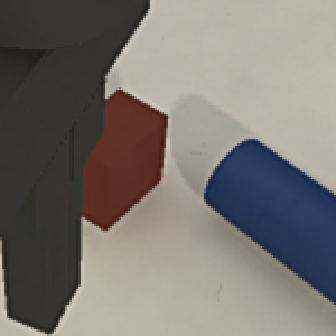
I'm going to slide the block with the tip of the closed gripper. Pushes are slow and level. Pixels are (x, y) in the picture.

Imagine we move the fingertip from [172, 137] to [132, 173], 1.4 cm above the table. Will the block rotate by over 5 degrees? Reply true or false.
true
